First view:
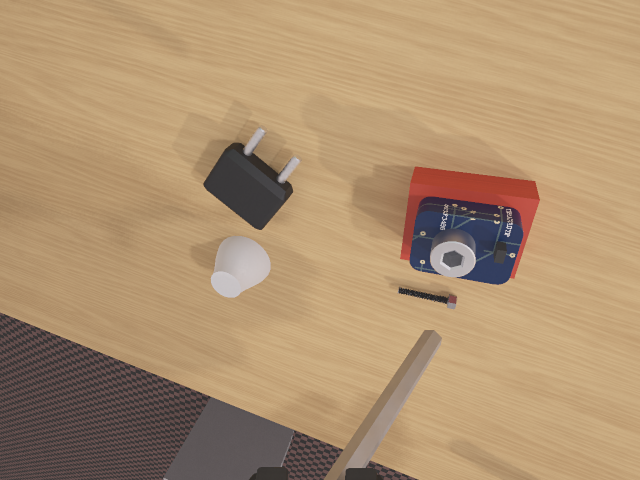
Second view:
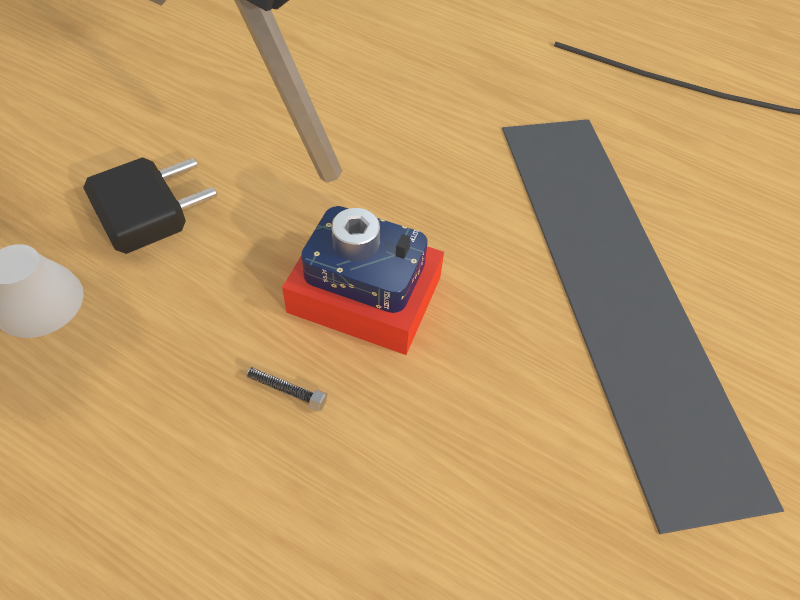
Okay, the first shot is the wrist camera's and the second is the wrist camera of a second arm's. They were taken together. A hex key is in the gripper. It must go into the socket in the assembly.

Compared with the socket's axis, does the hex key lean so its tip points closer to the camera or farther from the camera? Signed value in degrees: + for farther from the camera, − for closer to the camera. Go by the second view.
-6
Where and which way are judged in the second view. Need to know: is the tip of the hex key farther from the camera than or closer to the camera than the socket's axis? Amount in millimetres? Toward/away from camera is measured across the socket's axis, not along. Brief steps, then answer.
The second view: tip at (331, 175), socket at (355, 225)
The first view: tip at (433, 336), socket at (452, 260)
Let g be the gap along the axis, d the offset away from the second view's camera, and s the offset to the right in the second view
s ≈ -6.8 mm
In the second view it looks 14.1 mm out along the axis: 0.65 g + 0.76 d + 0.02 s = 14.1
In the first view it looks 24.7 mm out along the axis: 0.57 g - 0.77 d - 0.27 s = 24.7
Solving: g = 30.4 mm, d = -7.2 mm
So: closer, 7.2 mm
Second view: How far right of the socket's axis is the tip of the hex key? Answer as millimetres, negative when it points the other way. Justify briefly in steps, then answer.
Tip at (331, 175), socket at (355, 225)
Gap along the axis ≈ 30.2 mm
Pushed straight in, it lands at (335, 242)
Its miss has a component of 20.8 px left
Scale that way ≈ 3.08 px/mm
Offset = 20.8 / 3.08 = 6.8 mm
So: -6.8
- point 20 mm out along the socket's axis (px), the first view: (449, 295)
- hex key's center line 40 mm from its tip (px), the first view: (370, 434)
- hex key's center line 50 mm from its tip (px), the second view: (256, 13)
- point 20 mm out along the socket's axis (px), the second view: (354, 181)
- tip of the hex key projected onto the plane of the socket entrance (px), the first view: (439, 279)
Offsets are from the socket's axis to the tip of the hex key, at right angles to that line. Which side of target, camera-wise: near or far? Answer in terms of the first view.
Far.
